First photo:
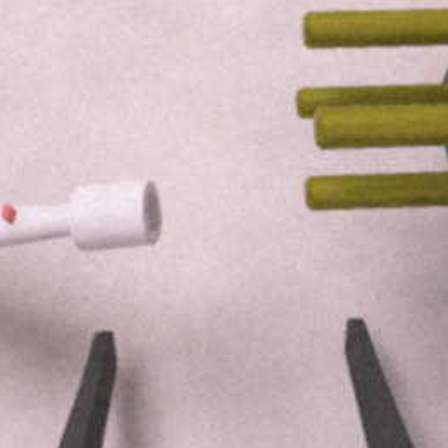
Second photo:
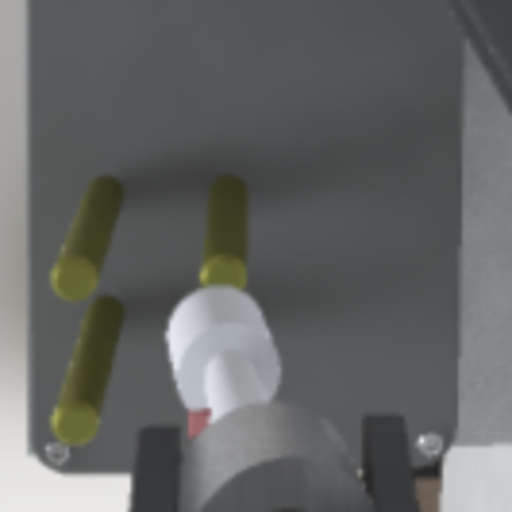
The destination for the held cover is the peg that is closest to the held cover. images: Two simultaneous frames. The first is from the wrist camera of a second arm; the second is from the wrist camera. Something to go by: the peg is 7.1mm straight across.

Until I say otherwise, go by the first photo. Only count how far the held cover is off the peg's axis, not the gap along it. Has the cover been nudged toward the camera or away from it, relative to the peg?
Toward it

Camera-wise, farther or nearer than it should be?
Nearer

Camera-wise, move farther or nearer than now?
Farther

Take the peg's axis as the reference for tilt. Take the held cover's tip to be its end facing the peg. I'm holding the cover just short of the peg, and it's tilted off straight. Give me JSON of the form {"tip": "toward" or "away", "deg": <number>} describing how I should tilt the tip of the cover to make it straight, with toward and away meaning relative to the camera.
{"tip": "away", "deg": 7}

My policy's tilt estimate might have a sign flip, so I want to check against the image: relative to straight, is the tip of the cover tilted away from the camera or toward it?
The tip is tilted toward the camera.

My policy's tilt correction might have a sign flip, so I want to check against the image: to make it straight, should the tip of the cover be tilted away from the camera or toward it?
The tip should be tilted away from the camera.

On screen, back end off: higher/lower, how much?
Lower, 4°

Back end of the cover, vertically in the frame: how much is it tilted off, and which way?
4°, down

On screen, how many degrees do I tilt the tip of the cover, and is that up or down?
4°, down

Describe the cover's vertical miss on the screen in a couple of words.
Too far down
